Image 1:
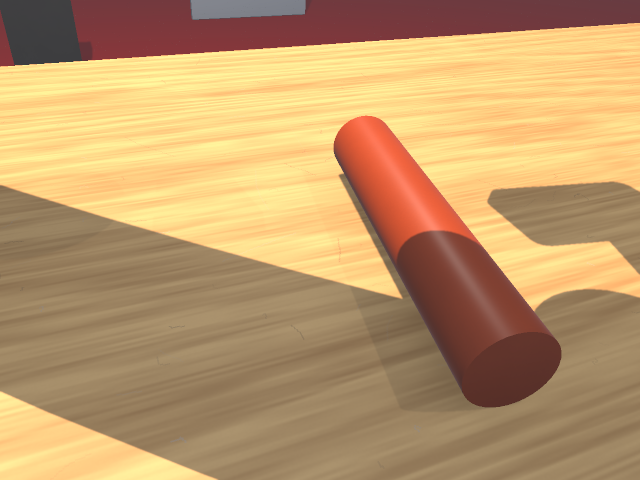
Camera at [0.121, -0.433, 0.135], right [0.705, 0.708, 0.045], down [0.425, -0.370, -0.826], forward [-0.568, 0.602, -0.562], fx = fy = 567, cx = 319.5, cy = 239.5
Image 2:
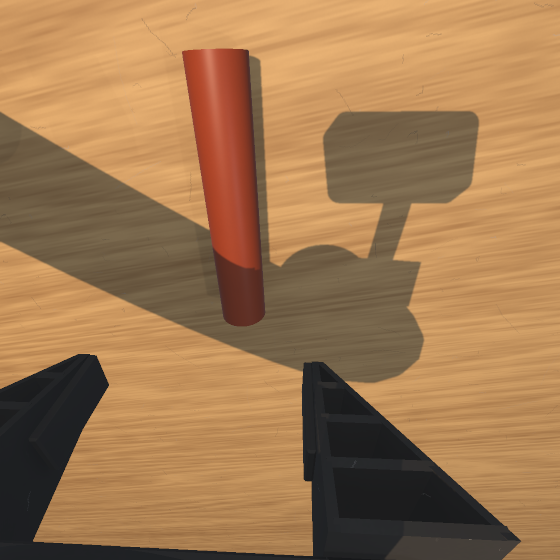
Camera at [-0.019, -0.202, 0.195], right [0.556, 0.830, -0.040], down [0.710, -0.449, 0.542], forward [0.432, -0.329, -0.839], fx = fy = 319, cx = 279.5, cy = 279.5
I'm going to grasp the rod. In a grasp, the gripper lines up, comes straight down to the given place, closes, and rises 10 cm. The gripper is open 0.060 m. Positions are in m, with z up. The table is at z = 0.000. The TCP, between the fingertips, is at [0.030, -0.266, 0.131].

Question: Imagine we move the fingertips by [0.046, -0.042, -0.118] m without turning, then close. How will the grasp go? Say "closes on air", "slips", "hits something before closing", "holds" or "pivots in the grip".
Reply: holds

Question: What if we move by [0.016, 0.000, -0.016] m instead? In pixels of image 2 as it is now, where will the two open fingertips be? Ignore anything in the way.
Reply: [161, 360] and [325, 366]

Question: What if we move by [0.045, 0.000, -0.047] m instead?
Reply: [225, 349] and [349, 353]
